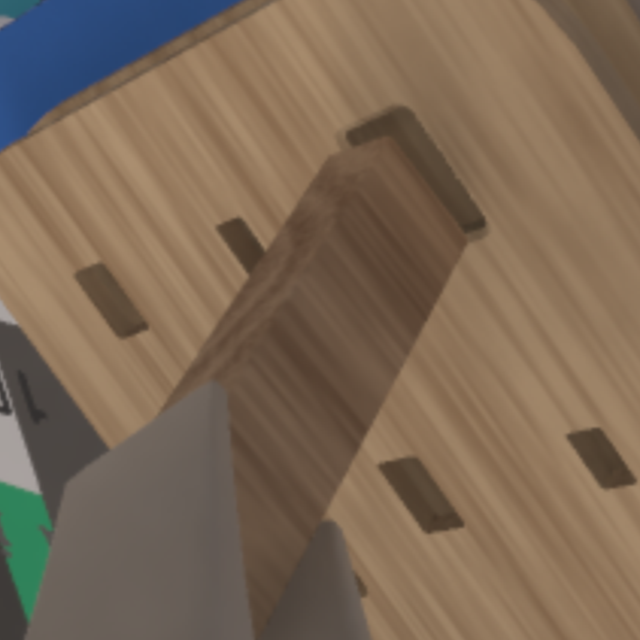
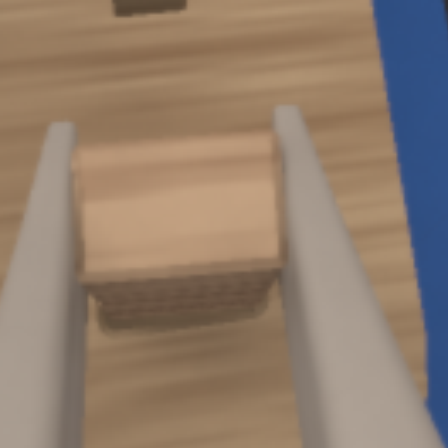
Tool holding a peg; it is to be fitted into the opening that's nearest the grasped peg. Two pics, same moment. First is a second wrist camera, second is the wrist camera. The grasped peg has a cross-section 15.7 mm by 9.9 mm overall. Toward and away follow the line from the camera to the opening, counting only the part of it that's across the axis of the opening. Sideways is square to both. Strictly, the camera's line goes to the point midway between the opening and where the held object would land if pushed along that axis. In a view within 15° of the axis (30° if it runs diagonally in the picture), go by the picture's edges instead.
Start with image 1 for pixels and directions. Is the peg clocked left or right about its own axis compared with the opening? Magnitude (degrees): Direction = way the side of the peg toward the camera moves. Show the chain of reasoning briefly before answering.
Across its tip, its midline runs from (363, 146) to (436, 241)
Matched to the opening, that would run from (360, 147) to (439, 241)
So it's rolled about 4° right
So: right, 4°

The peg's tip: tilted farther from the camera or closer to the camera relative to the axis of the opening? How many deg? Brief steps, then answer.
Tip at (400, 194)
30 mm back along its center line: (282, 394)
If it were straight, that would be at (257, 363)
The difference has a component of 8.8 px farther from the camera
At about 6.29 px/mm, that's 8.8 / 6.29 = 1.4 mm
Its rear end leans asin(1.4 / 30) = 3° that way, so its tip points closer to the camera
So: closer, 3°

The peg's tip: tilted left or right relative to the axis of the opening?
left
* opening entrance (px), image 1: (411, 182)
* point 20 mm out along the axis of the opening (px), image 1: (322, 287)
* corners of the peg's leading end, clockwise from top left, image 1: (336, 156), (391, 137), (464, 234), (408, 249)
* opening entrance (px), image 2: (179, 266)
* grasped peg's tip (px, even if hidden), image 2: (182, 262)
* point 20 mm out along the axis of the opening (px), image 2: (205, 246)
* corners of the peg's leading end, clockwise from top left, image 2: (112, 226), (247, 215), (253, 300), (115, 311)
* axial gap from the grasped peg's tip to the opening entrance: 2.5 mm
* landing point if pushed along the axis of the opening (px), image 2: (179, 265)
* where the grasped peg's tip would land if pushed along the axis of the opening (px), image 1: (410, 182)

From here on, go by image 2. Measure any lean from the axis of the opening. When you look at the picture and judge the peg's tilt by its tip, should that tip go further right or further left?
The tip should go further left.

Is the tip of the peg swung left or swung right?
It's swung right.
